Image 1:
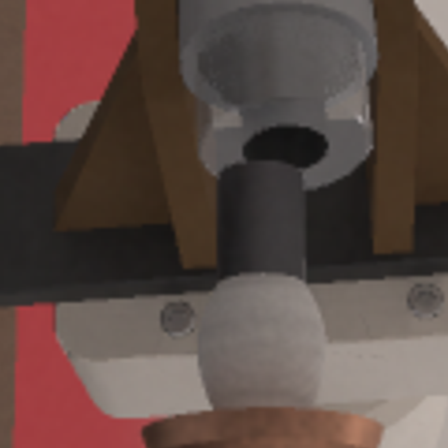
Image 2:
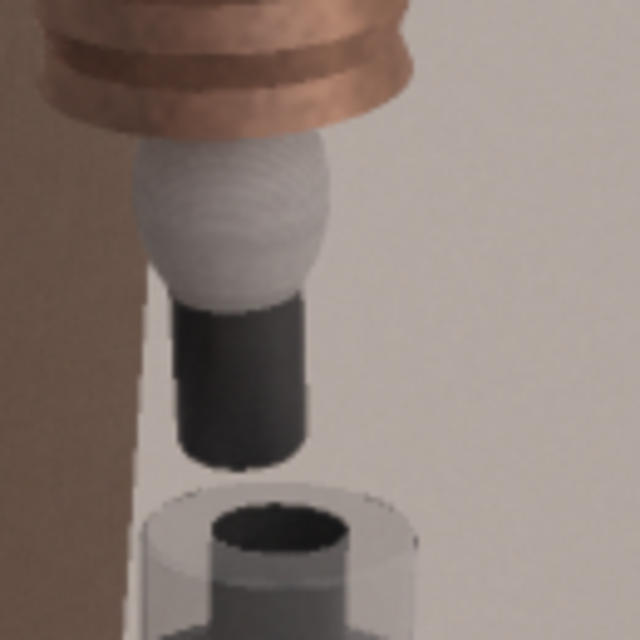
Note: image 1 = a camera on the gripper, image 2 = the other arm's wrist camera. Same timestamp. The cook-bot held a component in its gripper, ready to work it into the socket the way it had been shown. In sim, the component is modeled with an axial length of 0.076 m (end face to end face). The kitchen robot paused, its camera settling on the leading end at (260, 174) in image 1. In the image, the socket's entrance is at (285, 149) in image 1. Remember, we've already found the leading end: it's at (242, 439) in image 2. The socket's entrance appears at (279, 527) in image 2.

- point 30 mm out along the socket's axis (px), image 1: (304, 428)
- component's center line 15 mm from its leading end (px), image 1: (261, 324)
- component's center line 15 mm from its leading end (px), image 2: (233, 227)
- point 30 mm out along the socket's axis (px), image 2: (291, 58)
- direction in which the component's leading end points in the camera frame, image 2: [0.02, 0.92, 0.40]
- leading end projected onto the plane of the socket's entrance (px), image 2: (241, 509)
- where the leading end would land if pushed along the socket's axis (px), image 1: (258, 134)

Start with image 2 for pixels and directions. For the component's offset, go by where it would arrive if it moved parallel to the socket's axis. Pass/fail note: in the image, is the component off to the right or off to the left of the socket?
Off to the left

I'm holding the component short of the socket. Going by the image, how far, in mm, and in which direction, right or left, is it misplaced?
2.5 mm, left

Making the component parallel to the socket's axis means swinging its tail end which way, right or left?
right

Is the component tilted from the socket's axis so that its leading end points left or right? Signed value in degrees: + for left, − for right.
-3

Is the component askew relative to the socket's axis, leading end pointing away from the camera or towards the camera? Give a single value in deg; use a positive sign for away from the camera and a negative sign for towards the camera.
11

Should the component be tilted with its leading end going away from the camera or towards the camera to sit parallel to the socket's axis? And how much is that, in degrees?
11° towards

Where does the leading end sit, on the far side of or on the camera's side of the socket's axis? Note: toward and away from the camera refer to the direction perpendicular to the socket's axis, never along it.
far side

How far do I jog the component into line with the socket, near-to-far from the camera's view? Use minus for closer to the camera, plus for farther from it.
-3.2 mm

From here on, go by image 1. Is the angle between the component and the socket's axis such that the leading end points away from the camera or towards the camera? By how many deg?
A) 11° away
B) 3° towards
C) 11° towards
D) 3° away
C

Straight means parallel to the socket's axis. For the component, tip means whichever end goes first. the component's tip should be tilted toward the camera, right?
no

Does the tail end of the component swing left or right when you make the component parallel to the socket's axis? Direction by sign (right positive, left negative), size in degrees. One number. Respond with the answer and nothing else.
3

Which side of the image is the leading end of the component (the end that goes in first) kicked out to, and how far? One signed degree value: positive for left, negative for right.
-3°
